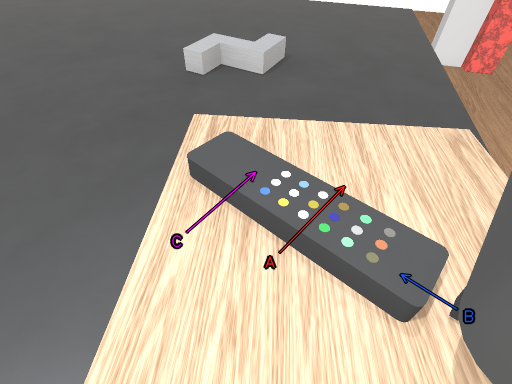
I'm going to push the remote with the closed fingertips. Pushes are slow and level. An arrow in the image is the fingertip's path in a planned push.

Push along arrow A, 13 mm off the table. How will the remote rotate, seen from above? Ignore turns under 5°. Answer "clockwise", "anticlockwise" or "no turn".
anticlockwise
